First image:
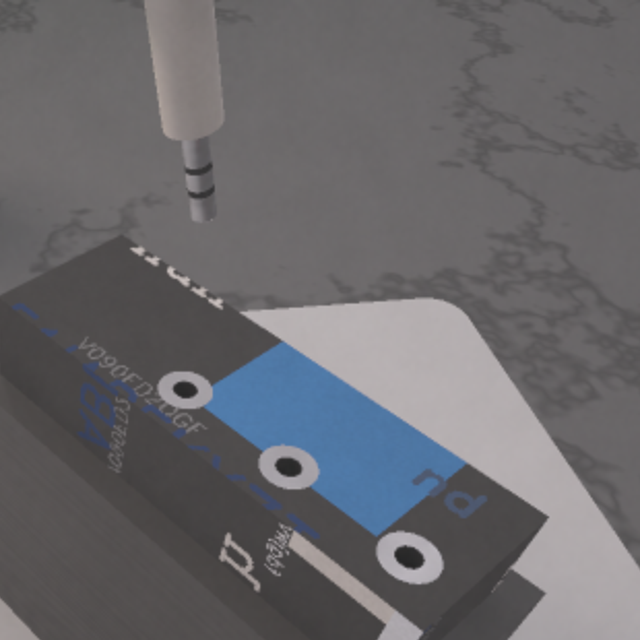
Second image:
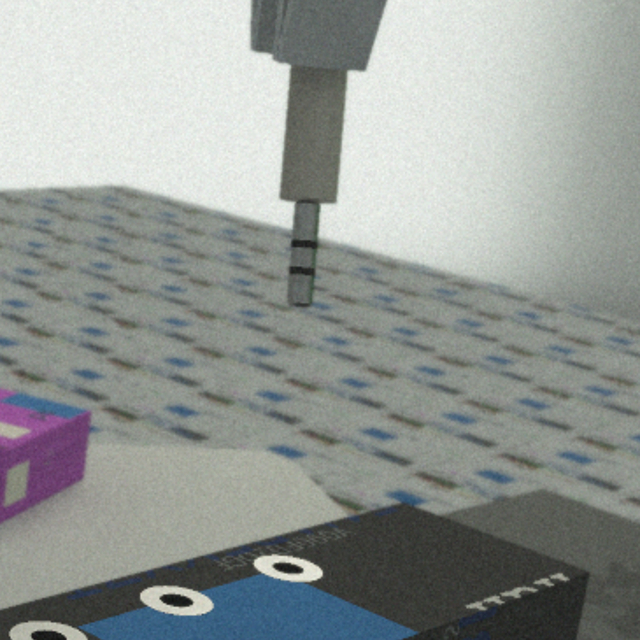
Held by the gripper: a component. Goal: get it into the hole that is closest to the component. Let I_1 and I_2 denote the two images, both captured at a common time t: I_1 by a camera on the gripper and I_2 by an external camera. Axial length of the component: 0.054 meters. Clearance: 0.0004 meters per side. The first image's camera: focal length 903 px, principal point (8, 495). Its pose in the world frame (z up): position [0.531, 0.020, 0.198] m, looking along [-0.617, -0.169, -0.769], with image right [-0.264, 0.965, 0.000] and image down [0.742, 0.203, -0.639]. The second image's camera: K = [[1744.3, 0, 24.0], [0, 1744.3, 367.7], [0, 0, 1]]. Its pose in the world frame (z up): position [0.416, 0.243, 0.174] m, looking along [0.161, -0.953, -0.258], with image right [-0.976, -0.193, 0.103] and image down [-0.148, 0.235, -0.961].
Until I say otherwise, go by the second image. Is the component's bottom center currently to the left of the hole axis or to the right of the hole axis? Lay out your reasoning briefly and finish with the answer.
Bottom at (298, 307), hole at (288, 568)
Gap along the axis ≈ 35.2 mm
Pushed straight in, it lands at (261, 558)
Its miss has a component of 27.5 px left
Scale that way ≈ 7.49 px/mm
Offset = 27.5 / 7.49 = 3.7 mm
=> left
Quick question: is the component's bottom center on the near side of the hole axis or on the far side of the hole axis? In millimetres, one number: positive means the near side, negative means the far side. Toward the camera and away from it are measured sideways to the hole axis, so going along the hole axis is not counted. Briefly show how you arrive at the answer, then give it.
The second image: bottom at (298, 307), hole at (288, 568)
The first image: bottom at (204, 217), hole at (185, 389)
Let g be the gap along the axis, d the offset away from the second image's camera, and s the offset to the right in the second image
s ≈ -3.7 mm
In the second image it looks 33.8 mm out along the axis: 0.94 g + 0.35 d = 33.8
In the first image it looks -2.2 mm across the axis (right is positive): -1.0 d = -2.2
Solving: g = 35.1 mm, d = 2.2 mm
=> -2.2
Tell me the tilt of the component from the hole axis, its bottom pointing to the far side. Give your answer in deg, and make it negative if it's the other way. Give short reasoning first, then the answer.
If it were straight, the component would be seen about 78° from end-on
It's seen about 93° from end-on
Its top leans 93 - 78 = 15° to the far side, so its bottom points to the near side
=> -15
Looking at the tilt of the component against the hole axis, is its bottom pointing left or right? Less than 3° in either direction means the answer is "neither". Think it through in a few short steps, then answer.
Bottom at (298, 307)
30 mm back along its center line: (318, 79)
If it were straight, that would be at (332, 77)
The difference has a component of 15.0 px left
At about 7.86 px/mm, that's 15.0 / 7.86 = 1.9 mm
Its top leans asin(1.9 / 30) = 4° that way, so its bottom points right
=> right
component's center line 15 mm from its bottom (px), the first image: (192, 116)
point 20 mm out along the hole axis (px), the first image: (205, 294)
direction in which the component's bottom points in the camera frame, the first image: [0.26, 0.62, 0.74]
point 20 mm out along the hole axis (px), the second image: (309, 426)
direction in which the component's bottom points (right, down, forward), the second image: [-0.08, 1.00, 0.00]
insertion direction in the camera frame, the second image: [-0.10, 0.96, 0.26]
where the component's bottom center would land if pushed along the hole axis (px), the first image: (169, 402)
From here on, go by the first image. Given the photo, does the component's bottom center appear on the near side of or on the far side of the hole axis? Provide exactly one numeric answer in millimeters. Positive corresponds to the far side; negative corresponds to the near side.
-3.7
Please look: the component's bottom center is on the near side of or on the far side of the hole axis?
near side
